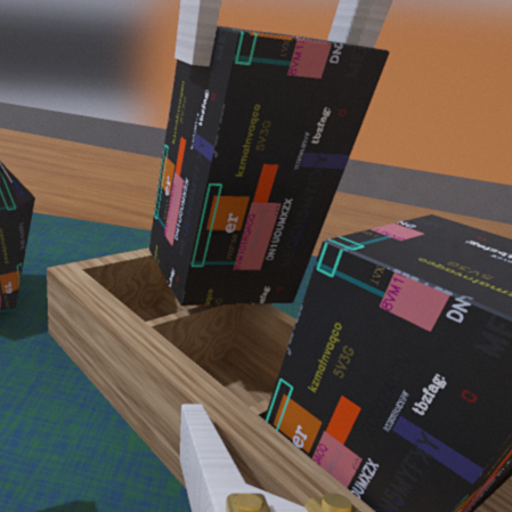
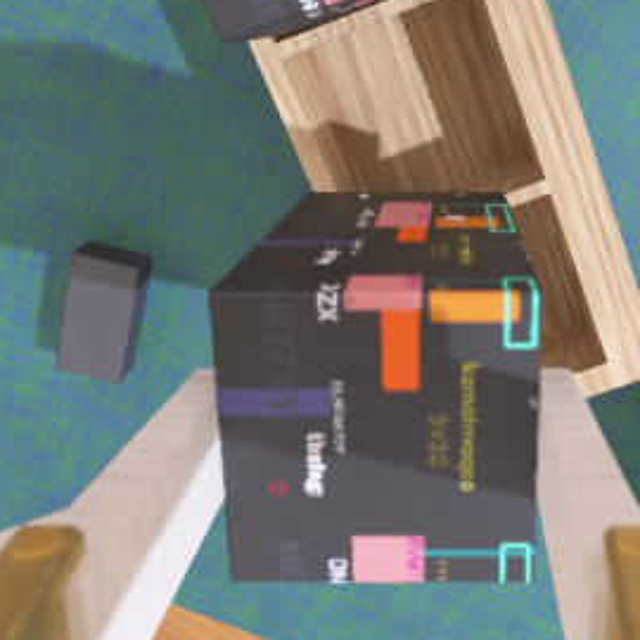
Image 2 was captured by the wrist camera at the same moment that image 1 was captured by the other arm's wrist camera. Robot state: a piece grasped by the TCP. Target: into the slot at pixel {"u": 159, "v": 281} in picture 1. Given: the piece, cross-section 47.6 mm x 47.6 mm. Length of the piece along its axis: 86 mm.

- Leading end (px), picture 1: (216,275)
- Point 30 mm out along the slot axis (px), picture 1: (167,215)
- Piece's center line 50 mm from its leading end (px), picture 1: (247,152)
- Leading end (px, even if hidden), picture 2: (408,285)
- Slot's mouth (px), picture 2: (490,312)
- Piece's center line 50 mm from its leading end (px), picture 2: (394,358)
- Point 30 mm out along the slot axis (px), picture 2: (500,359)
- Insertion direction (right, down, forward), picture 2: [-0.03, -0.30, 0.95]
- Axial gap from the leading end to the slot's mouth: 7.4 mm
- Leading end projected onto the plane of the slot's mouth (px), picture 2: (408,275)
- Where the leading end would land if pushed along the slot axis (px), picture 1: (212,290)
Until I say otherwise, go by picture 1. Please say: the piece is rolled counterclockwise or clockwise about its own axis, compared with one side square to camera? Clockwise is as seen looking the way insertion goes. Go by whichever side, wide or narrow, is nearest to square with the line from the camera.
Counterclockwise
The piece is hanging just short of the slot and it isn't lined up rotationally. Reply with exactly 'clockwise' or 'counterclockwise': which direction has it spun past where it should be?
clockwise
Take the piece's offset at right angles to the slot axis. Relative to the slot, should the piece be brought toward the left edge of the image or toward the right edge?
It should be brought toward the left edge.
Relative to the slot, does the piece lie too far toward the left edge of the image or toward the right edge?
It lies too far toward the right edge.
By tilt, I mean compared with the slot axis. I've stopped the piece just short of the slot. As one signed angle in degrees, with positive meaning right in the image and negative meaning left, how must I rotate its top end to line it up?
-2.6°
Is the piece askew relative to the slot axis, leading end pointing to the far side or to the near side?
Far side
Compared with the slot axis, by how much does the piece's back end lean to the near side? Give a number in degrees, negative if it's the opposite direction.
1.9
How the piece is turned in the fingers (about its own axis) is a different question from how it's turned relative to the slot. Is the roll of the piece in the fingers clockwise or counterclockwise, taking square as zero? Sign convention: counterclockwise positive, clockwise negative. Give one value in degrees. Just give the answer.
0.0
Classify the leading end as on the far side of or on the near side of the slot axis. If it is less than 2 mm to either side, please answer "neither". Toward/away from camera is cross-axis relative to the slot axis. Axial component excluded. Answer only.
neither
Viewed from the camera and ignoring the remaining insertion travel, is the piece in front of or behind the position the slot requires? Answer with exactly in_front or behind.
in_front
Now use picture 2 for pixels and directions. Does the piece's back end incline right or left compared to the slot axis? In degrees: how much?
Left, 1.4°
